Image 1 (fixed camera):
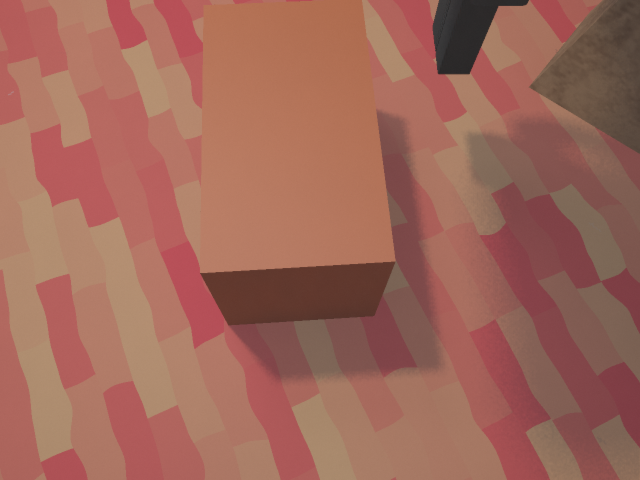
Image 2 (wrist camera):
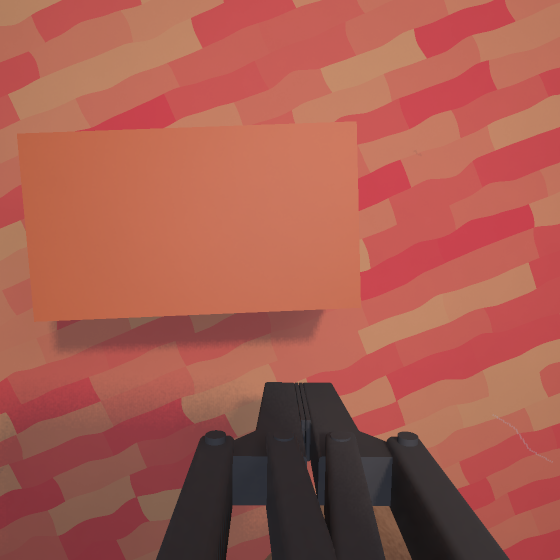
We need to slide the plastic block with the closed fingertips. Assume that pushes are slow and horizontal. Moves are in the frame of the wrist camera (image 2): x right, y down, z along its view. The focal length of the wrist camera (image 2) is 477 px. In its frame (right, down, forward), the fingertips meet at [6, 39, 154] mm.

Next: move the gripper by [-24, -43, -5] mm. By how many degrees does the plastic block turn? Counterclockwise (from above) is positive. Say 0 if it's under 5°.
0

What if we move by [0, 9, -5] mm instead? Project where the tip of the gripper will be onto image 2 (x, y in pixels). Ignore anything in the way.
[298, 433]
